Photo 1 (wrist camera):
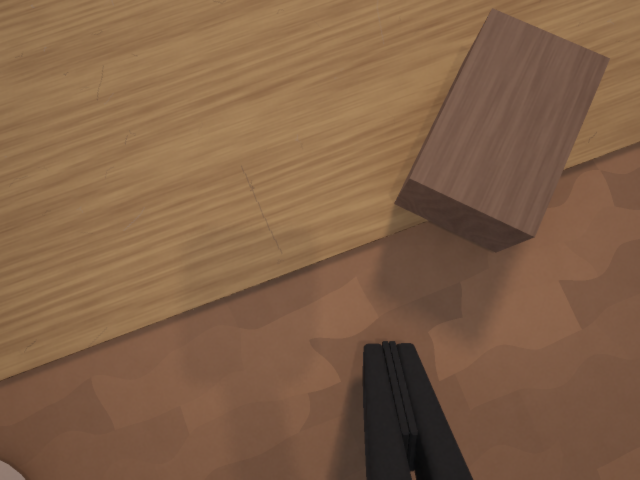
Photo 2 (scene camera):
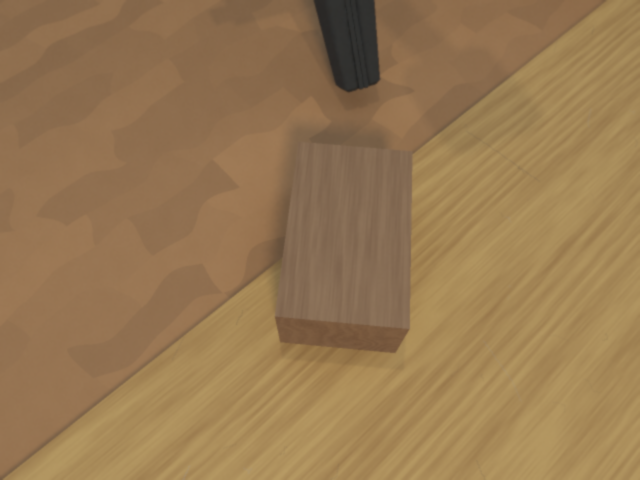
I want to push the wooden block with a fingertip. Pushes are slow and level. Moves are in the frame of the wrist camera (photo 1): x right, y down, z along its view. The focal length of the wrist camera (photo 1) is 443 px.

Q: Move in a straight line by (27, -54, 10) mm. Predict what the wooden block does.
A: It slides along with almost no turn.
